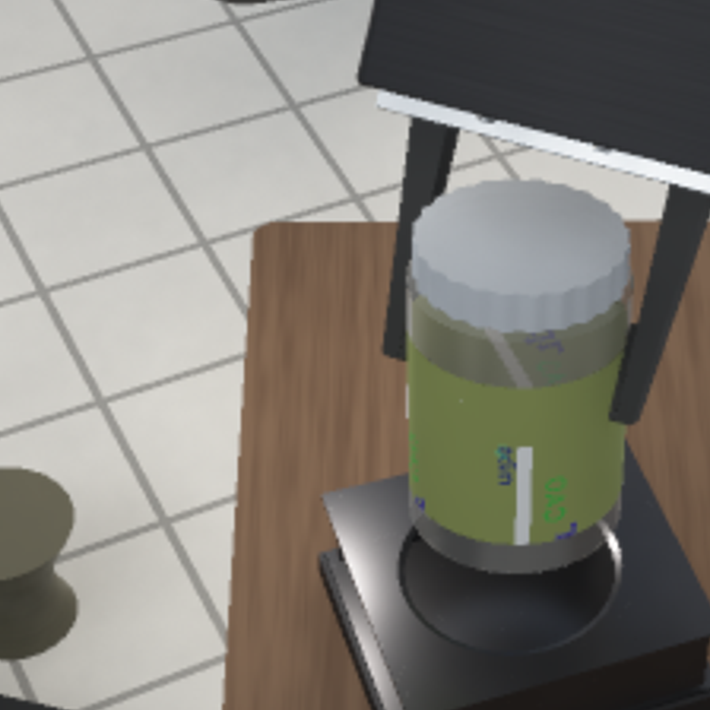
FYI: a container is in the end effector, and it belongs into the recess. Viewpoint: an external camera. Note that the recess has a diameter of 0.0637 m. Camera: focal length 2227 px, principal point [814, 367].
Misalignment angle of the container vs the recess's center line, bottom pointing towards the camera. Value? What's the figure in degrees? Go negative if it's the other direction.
9.9

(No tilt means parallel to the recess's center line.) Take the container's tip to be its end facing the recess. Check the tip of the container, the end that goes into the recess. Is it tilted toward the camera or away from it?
Toward the camera
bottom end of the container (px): [515, 509]
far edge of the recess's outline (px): [512, 487]
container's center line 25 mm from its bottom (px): [517, 442]
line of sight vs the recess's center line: 39.1 deg
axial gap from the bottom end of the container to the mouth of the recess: 23 mm
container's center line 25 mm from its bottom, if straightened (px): [517, 452]
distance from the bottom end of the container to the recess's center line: 3 mm
